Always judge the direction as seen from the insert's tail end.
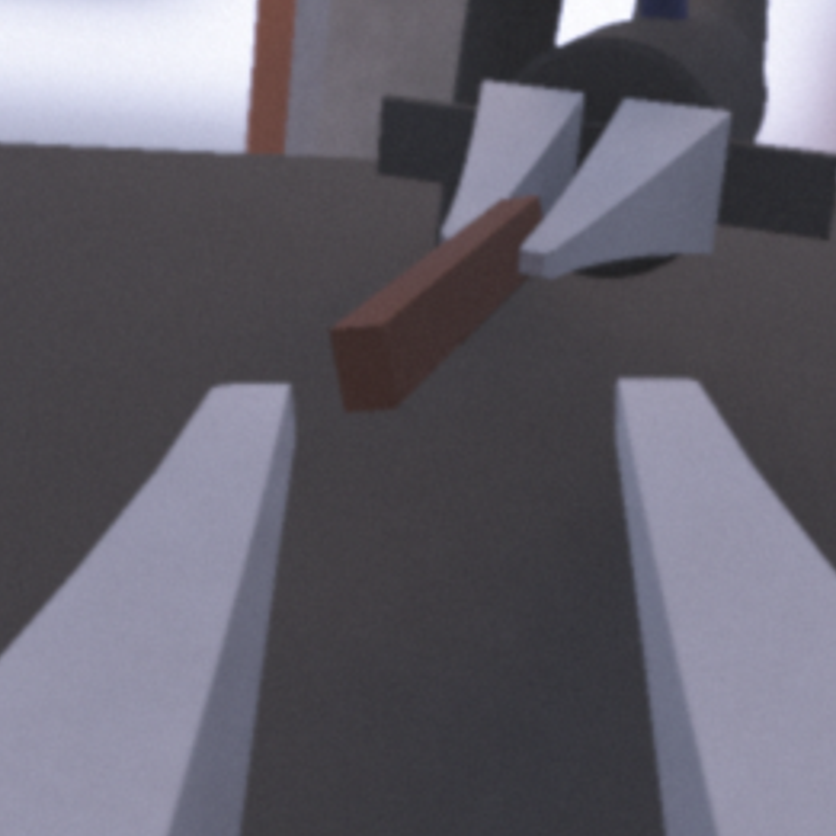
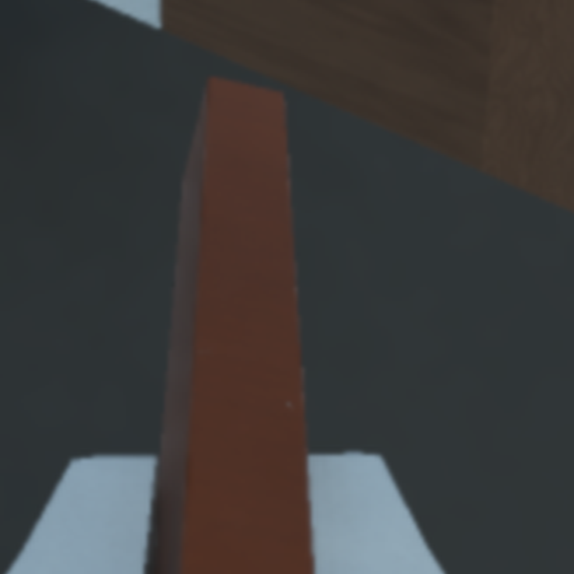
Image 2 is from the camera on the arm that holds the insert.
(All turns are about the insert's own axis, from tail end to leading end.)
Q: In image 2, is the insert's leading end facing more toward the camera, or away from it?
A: Away
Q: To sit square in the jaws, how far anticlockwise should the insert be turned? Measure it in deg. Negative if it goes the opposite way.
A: +15
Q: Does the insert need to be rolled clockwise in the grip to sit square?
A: No
